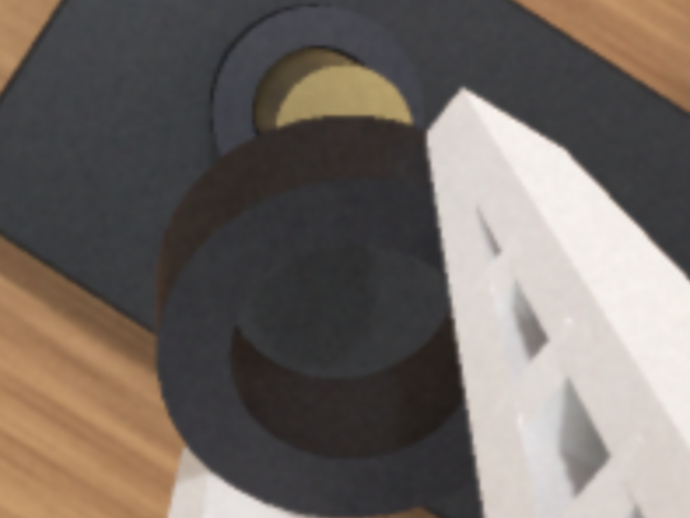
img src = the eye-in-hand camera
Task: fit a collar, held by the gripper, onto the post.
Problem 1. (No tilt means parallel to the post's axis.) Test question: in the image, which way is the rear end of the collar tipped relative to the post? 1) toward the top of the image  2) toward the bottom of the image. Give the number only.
2
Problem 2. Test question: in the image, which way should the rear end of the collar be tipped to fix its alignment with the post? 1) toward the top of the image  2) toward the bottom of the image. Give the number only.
1
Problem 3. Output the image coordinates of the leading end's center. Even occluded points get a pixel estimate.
(341, 279)
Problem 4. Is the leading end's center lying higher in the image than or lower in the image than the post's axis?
Lower
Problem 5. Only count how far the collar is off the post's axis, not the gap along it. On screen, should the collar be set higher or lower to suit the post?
higher
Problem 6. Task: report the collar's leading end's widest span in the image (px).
369 px
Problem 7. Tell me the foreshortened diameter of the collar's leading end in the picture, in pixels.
319 px
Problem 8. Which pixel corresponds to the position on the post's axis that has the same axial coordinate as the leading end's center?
(453, 228)
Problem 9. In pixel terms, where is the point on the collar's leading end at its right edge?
(525, 279)
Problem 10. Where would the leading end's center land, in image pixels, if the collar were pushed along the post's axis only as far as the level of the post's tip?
(270, 168)
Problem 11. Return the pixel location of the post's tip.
(344, 134)
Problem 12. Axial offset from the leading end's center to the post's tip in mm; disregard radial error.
Hard to tell from nearly end-on: probably 59 to 80 mm. A look from the side would help.
